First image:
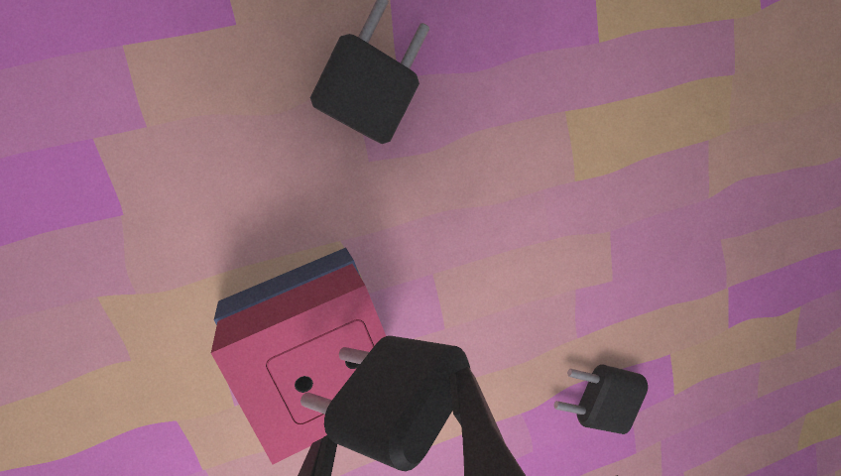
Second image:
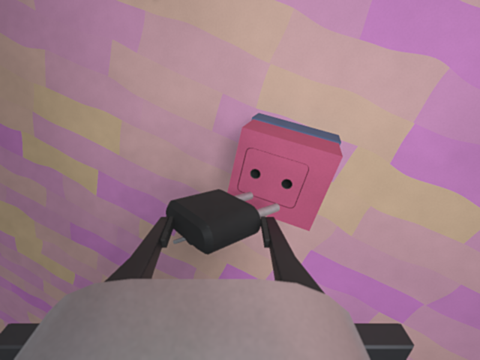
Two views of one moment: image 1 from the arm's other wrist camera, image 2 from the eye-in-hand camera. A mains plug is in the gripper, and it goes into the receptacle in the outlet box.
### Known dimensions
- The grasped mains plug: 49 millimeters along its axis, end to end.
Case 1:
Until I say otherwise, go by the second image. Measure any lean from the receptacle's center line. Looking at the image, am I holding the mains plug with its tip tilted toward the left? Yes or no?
No

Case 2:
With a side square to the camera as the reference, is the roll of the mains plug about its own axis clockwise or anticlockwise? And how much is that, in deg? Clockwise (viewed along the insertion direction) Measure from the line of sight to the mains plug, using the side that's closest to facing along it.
33.2° clockwise

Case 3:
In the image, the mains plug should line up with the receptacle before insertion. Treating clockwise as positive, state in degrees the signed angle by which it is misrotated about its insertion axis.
-11.9°

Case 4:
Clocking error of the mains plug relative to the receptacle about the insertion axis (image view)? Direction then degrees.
CCW 11.9 deg

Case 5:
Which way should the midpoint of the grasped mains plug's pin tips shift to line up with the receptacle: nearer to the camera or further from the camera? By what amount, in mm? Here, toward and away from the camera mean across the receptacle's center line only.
7 mm nearer

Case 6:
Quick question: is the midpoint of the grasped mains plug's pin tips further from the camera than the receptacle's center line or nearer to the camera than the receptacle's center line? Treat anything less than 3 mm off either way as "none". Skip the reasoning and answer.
Further
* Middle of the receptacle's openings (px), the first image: (329, 372)
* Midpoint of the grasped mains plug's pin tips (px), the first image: (325, 375)
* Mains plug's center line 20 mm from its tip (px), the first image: (365, 386)
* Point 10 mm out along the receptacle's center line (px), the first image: (332, 386)
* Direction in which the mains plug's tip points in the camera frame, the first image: [-0.72, 0.03, 0.69]
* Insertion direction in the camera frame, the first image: [-0.29, -0.23, 0.93]
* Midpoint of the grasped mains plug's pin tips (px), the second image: (263, 200)
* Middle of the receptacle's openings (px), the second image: (270, 178)
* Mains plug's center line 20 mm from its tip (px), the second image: (235, 209)
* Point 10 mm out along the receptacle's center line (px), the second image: (267, 185)
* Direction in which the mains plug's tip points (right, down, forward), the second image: [0.75, -0.19, 0.63]
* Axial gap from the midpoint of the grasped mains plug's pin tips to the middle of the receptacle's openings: 14 mm
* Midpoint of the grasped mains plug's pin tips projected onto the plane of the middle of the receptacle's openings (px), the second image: (267, 190)
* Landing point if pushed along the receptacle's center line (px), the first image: (320, 355)

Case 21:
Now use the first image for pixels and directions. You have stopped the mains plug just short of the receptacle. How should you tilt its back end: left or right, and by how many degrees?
Left, 31.5°

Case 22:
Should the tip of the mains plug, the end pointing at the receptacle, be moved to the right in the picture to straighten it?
Yes
